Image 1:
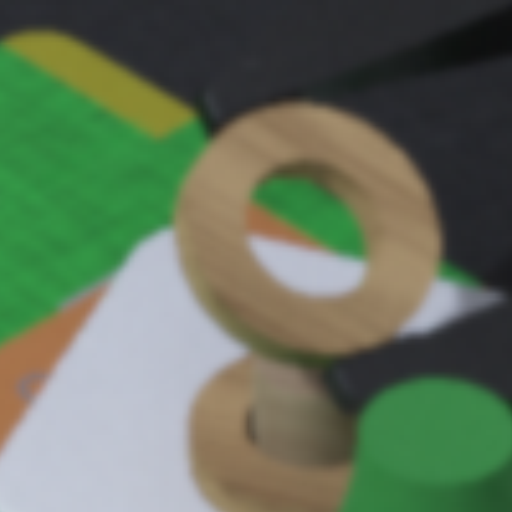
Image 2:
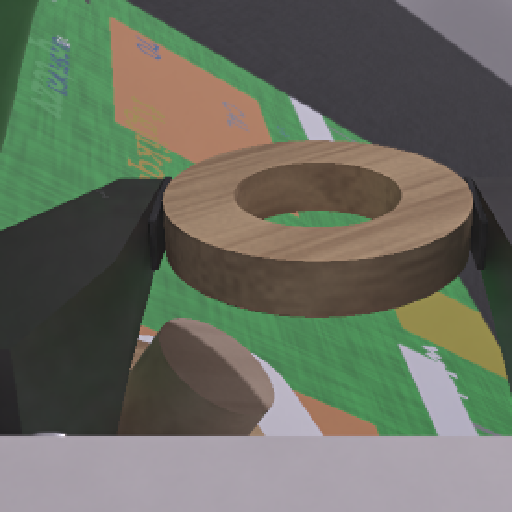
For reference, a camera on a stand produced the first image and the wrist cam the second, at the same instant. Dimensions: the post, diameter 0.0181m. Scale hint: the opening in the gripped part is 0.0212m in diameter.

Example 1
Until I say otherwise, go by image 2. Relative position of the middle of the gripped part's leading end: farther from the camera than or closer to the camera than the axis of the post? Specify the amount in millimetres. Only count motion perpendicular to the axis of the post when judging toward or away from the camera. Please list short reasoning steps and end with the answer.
Image 2: bottom at [317, 243], post at [217, 364]
Image 1: bottom at [298, 244], post at [314, 358]
Let g be the gap along the axis, d the offset away from image 2's camera, and s the offset to the right in image 2
s ≈ 0.9 mm
In image 2 it looks 19.9 mm out along the axis: 0.88 g + 0.47 d = 19.9
In image 1 it looks -2.4 mm across the axis (right is positive): -0.95 d - 0.31 s = -2.4
Solving: g = 21.4 mm, d = 2.2 mm
Answer: 2.2 mm farther
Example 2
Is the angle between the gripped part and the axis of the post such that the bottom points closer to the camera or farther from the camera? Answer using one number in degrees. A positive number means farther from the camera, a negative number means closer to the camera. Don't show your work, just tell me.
11
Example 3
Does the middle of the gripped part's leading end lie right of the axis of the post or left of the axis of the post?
right
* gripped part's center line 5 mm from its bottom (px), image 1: [309, 232]
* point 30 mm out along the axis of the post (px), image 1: [315, 199]
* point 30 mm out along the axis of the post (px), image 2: [347, 191]
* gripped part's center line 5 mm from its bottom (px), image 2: [317, 208]
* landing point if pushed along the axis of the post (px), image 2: [228, 362]
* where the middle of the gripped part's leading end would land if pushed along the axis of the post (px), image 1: [298, 357]
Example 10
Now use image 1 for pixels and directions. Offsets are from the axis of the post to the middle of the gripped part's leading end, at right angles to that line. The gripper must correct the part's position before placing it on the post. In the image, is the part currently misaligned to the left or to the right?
To the left
